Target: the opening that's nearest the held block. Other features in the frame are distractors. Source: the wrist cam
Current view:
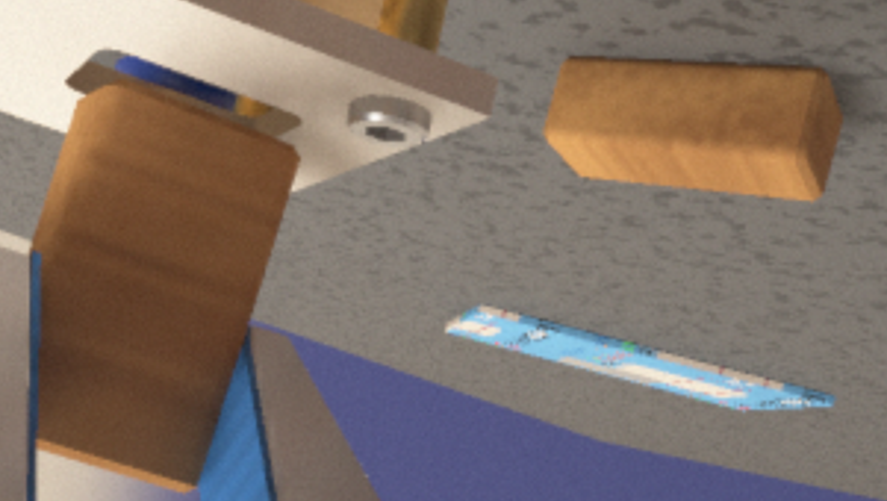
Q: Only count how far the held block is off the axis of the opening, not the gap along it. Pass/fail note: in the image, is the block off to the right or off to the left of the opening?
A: Off to the right
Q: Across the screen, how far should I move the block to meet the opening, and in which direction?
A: 1.1 mm to the left
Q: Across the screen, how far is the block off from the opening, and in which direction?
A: 1.1 mm to the right
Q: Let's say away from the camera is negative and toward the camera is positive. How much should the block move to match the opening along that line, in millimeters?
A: +1.3 mm
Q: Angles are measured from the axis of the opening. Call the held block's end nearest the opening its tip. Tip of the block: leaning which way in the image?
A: Right
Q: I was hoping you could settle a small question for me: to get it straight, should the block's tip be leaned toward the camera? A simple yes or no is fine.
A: No
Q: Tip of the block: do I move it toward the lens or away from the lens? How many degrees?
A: Away from the lens, 5.9°
